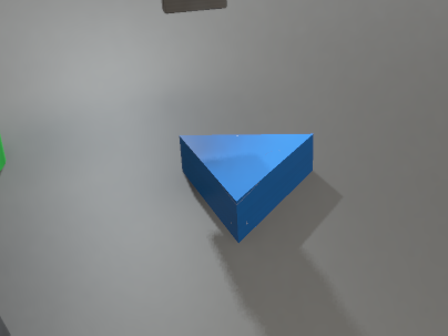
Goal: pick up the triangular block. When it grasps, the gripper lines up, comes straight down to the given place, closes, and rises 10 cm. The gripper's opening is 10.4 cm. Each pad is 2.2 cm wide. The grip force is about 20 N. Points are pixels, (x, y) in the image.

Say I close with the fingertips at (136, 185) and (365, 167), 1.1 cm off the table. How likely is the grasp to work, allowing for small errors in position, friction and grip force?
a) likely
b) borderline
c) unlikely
b
